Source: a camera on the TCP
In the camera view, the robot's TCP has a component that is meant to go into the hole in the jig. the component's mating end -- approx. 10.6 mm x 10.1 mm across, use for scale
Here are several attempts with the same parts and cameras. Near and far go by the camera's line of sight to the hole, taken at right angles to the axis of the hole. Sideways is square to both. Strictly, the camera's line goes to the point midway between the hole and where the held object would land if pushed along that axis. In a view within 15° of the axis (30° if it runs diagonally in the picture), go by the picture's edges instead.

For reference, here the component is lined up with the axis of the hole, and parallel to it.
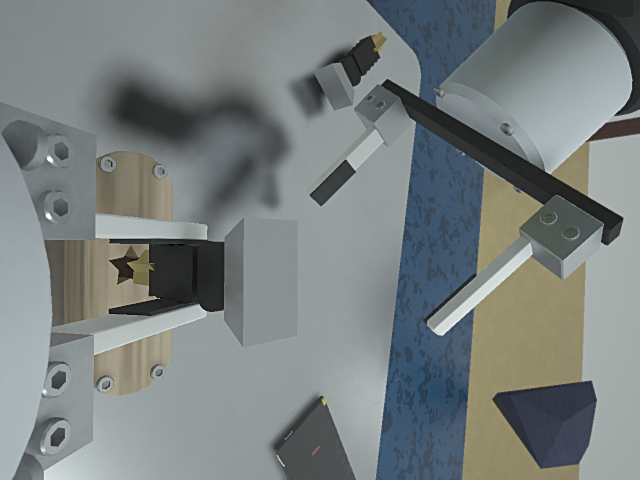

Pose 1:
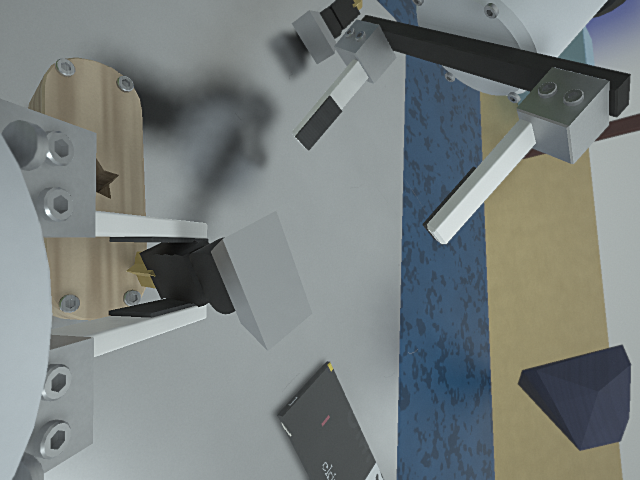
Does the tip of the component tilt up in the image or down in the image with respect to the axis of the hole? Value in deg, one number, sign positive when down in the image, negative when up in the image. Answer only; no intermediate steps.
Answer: -6.3
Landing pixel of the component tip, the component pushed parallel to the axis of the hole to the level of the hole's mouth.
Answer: x=139, y=267

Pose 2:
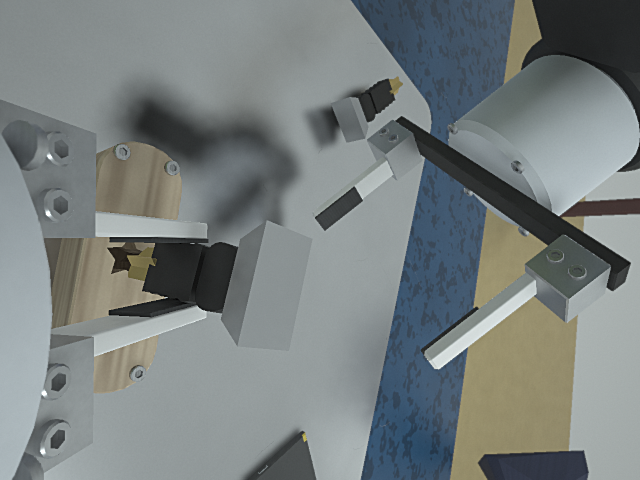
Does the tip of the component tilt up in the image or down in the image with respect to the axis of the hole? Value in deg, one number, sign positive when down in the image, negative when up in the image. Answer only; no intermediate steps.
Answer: -2.2
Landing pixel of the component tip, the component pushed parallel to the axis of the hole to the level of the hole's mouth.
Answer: x=131, y=263

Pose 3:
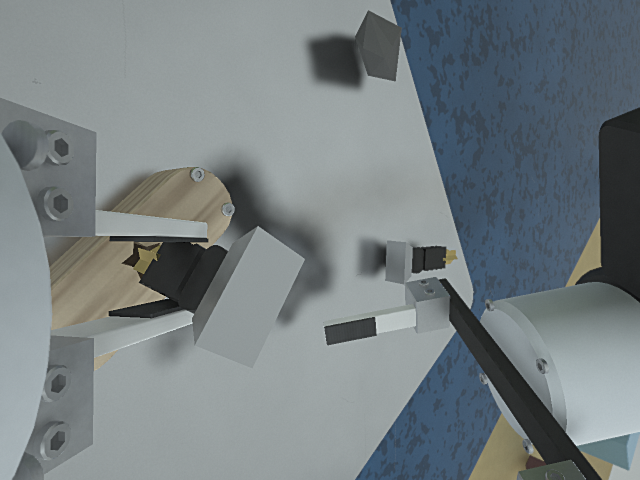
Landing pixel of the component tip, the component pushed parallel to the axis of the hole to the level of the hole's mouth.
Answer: x=144, y=258

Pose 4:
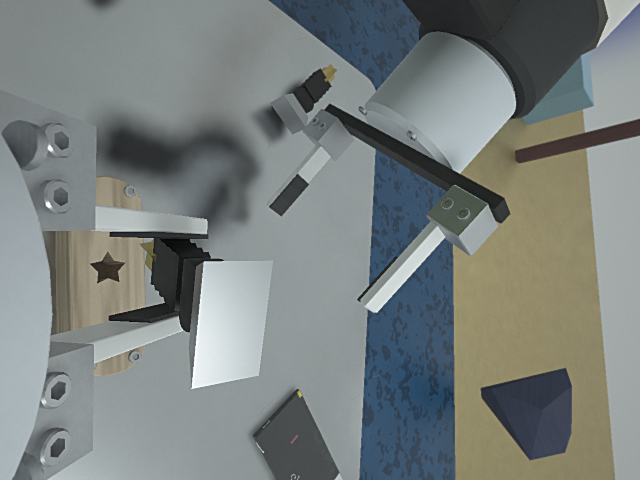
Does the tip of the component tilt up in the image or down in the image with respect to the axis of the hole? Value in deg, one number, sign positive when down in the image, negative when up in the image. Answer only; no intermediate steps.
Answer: -16.4
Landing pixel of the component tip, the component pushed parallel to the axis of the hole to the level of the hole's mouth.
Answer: x=107, y=258

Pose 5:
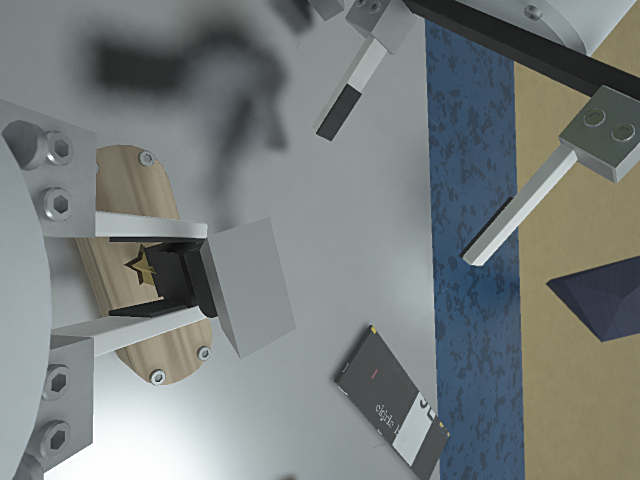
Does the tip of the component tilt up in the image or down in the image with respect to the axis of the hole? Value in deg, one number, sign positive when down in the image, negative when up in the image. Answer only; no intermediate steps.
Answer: 0.0
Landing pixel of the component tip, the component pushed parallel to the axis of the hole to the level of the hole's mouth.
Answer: x=146, y=264

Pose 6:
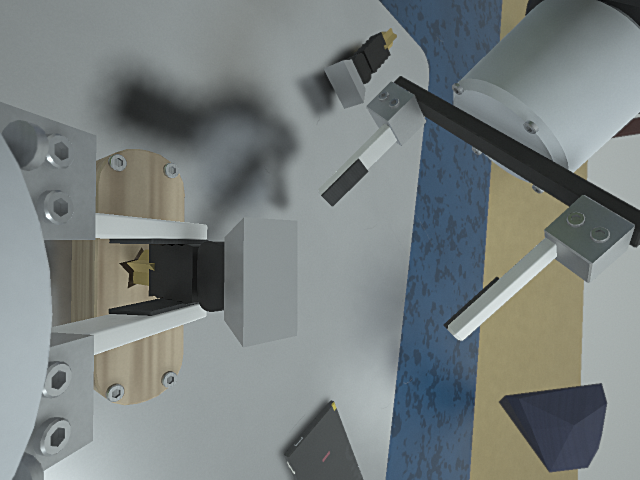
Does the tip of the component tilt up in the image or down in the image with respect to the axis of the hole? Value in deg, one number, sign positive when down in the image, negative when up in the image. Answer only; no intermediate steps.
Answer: 0.0
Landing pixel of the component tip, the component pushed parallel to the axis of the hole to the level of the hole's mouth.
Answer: x=140, y=267

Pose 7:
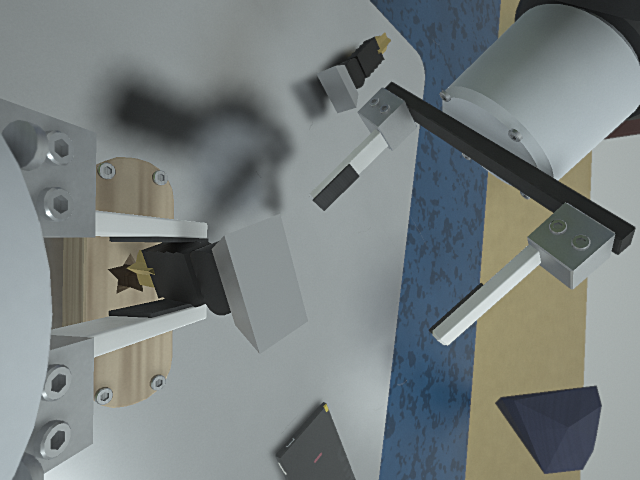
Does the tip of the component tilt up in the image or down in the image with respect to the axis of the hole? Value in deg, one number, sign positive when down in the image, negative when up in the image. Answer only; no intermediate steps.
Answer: -0.5
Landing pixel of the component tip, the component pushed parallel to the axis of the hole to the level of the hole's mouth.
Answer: x=134, y=265
